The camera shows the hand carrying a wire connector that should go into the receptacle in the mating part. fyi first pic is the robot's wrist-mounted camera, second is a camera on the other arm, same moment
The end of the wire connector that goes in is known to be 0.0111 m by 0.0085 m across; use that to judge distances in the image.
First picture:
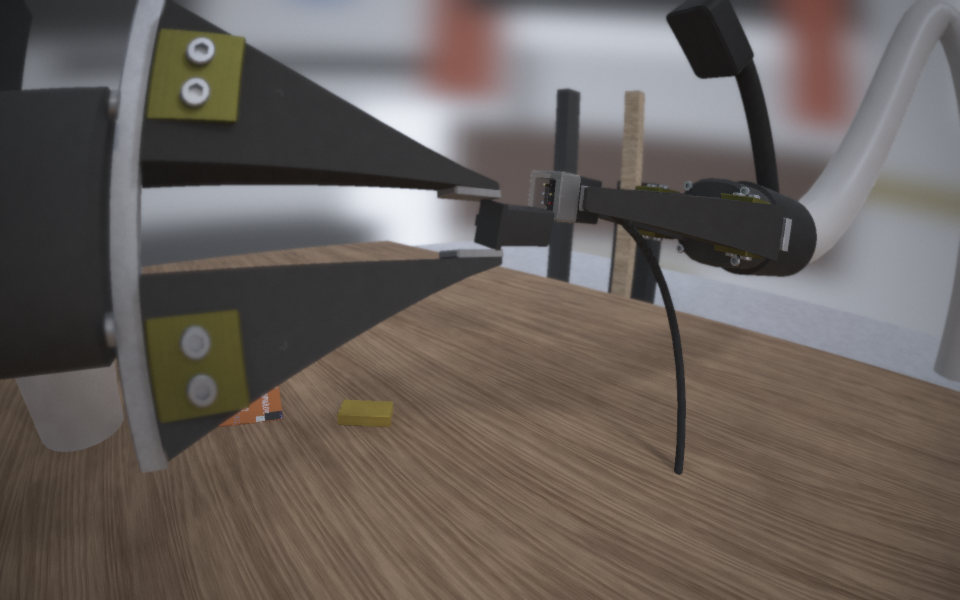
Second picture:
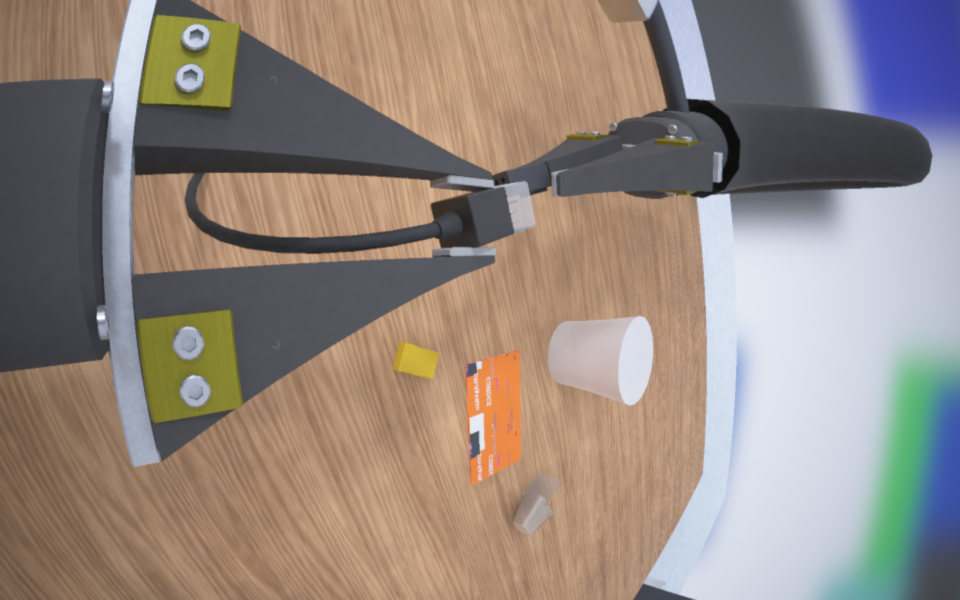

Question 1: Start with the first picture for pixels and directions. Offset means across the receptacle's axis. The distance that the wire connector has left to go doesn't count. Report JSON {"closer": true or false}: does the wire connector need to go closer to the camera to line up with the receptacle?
{"closer": false}

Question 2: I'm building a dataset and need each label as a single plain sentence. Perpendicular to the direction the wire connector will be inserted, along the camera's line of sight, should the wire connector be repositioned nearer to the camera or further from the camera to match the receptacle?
It should be repositioned further from the camera.

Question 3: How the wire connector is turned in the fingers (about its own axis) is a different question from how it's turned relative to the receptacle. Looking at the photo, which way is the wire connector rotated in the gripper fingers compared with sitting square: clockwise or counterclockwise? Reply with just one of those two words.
clockwise

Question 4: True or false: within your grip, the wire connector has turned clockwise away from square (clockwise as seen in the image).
True

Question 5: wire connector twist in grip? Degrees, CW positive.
+17°

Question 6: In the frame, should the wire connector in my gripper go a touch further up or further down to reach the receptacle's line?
up

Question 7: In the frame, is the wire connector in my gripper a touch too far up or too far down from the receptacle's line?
down

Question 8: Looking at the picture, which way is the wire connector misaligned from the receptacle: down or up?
Down

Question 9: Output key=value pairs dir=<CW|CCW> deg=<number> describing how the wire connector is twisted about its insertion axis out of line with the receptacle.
dir=CW deg=6

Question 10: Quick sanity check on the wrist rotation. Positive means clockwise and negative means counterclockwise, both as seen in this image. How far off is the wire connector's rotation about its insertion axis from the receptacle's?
6°
